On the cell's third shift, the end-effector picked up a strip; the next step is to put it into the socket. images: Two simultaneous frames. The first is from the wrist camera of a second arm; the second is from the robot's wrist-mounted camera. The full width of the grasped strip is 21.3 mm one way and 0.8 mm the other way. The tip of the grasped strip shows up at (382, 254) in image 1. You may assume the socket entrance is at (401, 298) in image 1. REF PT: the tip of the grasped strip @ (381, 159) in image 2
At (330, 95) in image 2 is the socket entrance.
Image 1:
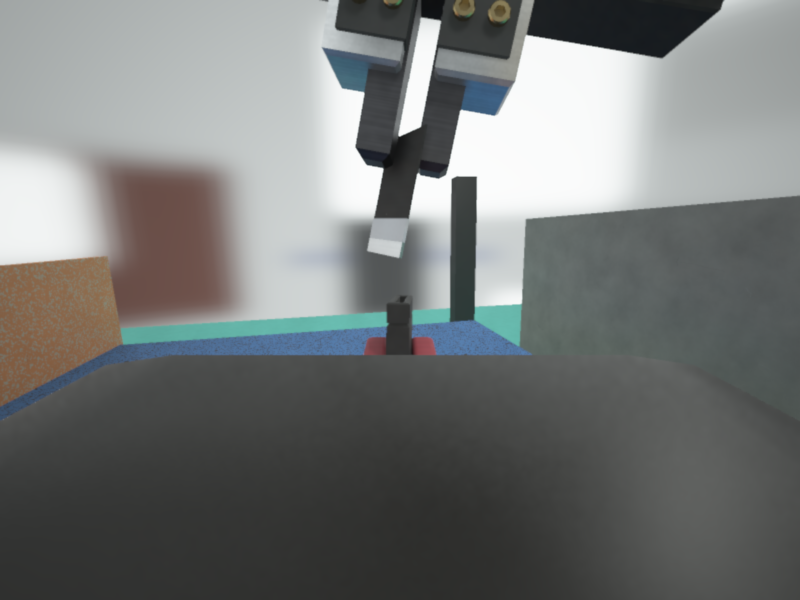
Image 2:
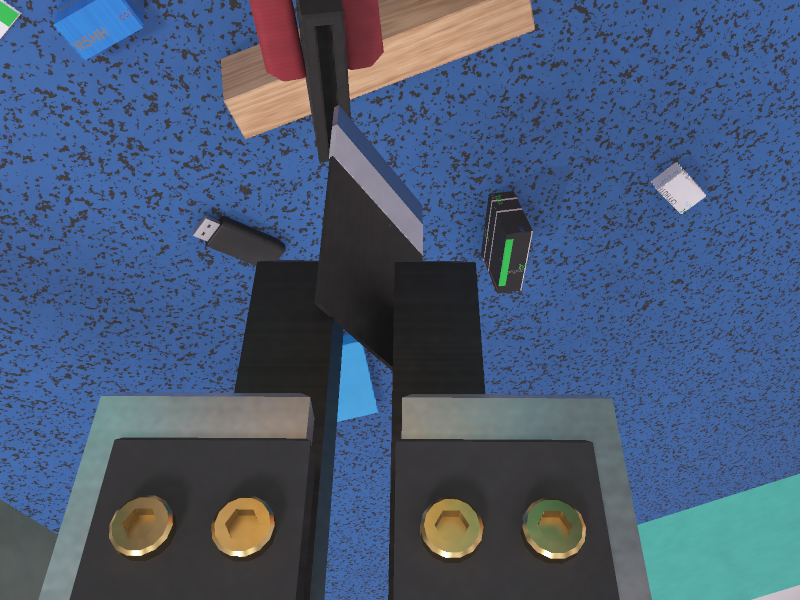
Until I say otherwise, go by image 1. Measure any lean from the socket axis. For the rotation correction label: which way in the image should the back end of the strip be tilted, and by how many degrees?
Left, 11°
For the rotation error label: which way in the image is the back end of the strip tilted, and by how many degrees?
Right, 11°
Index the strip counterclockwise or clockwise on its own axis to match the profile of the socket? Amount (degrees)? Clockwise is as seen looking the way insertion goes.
Clockwise, 32 degrees
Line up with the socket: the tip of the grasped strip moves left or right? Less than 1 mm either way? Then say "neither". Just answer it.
Right
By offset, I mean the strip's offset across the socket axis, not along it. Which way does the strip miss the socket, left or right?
left
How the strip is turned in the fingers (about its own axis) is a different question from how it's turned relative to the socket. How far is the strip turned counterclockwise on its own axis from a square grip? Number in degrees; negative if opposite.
32
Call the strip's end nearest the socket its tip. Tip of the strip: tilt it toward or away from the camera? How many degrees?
Toward, 3°
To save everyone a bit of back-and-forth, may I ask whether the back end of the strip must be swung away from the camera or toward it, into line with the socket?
Away
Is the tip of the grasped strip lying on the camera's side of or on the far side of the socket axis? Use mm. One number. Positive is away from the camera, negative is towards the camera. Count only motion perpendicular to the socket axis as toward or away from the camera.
2.9
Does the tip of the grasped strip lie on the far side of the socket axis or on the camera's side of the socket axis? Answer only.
Far side
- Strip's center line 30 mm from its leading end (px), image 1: (403, 144)
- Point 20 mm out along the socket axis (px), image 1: (402, 225)
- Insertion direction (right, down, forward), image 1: [-0.01, 1.00, 0.08]
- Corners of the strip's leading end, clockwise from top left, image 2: (334, 108), (339, 105), (422, 204), (417, 206)
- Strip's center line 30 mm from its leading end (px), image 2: (374, 332)
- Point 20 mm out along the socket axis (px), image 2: (349, 191)
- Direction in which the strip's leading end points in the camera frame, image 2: [0.01, -0.78, 0.62]
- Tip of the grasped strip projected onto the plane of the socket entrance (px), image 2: (368, 104)
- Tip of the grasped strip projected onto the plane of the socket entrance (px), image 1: (382, 297)
